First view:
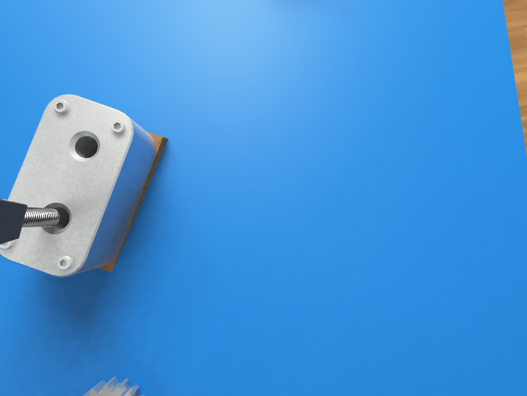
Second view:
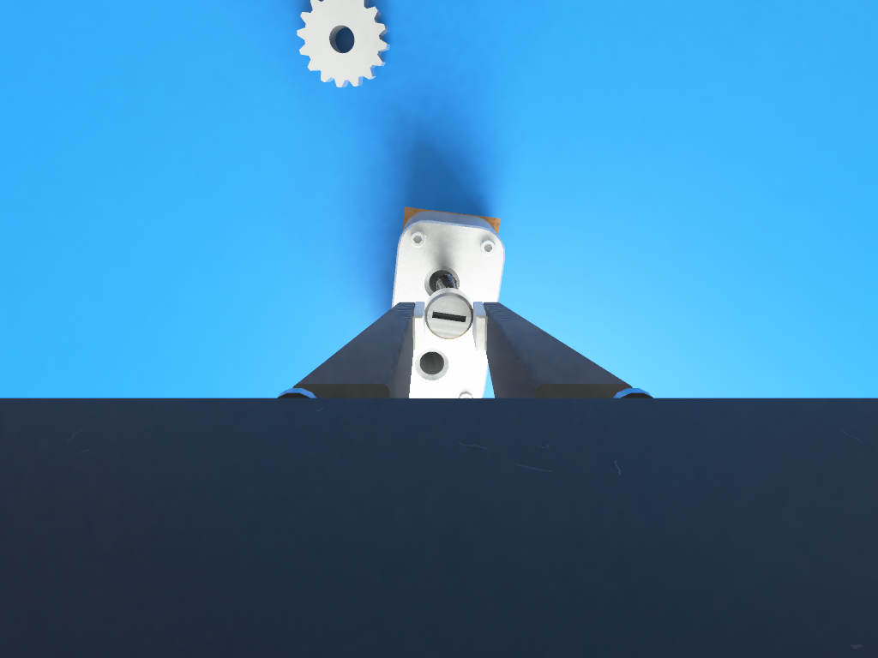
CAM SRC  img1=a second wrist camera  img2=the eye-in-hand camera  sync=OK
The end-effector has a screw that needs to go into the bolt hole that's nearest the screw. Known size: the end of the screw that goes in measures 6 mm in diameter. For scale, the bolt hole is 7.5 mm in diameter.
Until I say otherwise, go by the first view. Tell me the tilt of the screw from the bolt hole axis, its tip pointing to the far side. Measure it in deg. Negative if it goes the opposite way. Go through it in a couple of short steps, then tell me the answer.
Tip at (51,217)
10 mm back along its center line: (31,217)
If it were straight, that would be at (31,217)
The difference has a component of 0.0 px to the near side
At about 3.43 px/mm, that's 0.0 / 3.43 = 0.0 mm
Its rear end leans asin(0.0 / 10) = 0° that way
Answer: 0
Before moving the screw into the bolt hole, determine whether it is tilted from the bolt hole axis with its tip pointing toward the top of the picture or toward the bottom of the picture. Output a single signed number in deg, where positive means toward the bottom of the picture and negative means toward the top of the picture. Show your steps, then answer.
Tip at (51,217)
10 mm back along its center line: (31,217)
If it were straight, that would be at (31,217)
The difference has a component of 0.0 px toward the bottom of the picture
At about 3.4 px/mm, that's 0.0 / 3.4 = 0.0 mm
Its rear end leans asin(0.0 / 10) = 0° that way
Answer: 0
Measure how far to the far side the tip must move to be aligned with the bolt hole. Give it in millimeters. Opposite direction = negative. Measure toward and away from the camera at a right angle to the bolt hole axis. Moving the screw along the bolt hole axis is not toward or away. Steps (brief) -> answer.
The first view: tip at (51,217), bolt hole at (55,218)
The second view: tip at (446,283), bolt hole at (441,283)
Let g be the gap along the axis, d the offset away from the first view's camera, and s the offset downward in the first view
s ≈ -0.3 mm
In the first view it looks 1.2 mm out along the axis: 0.49 g + 0.87 d = 1.2
In the second view it looks 1.3 mm across the axis (right is positive): 0.99 d - 0.16 s = 1.3
Solving: g = 0.2 mm, d = 1.3 mm
Answer: -1.3
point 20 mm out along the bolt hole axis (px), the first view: (12,218)
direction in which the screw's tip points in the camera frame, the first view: [-0.03, 0.08, 1.00]
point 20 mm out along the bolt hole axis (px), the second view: (442,300)
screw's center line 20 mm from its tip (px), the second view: (447,300)
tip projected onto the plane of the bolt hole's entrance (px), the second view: (446,283)
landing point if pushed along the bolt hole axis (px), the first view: (51,217)
